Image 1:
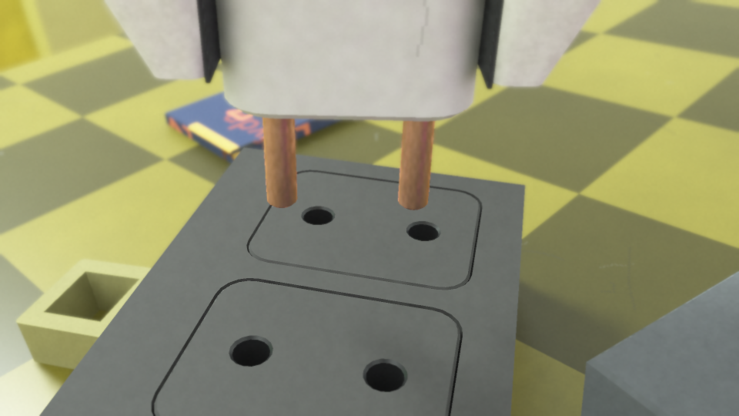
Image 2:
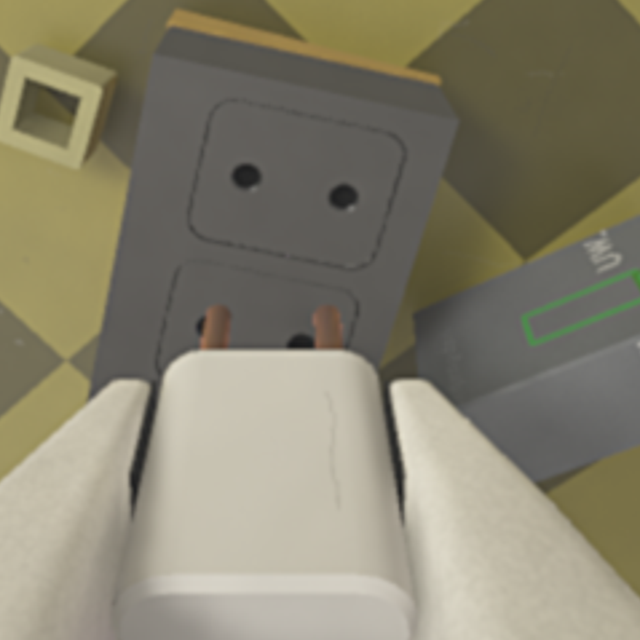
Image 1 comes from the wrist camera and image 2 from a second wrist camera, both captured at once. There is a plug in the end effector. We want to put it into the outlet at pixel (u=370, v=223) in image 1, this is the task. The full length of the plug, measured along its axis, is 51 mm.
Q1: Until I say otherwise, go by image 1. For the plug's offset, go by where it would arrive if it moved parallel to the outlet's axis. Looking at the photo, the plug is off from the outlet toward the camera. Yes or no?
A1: Yes
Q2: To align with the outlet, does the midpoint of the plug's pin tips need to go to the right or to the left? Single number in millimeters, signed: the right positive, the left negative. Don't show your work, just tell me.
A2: 3.7
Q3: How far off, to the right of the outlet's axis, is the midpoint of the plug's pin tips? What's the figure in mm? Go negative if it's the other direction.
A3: -3.7
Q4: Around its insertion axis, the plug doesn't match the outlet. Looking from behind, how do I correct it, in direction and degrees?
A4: Clockwise by 13.1°
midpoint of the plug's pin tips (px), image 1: (347,202)
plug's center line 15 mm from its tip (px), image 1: (349,108)
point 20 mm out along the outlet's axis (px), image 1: (374,120)
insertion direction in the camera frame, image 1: [-0.03, 0.83, 0.55]
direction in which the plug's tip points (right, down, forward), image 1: [-0.03, 0.83, 0.55]
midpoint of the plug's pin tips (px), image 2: (273,313)
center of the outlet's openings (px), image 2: (295,187)
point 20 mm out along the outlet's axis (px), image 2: (296,248)
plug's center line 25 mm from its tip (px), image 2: (269,430)
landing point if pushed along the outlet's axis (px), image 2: (274,262)
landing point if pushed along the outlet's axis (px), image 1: (346,282)
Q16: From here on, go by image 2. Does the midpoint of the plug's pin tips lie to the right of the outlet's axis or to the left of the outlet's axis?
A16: left
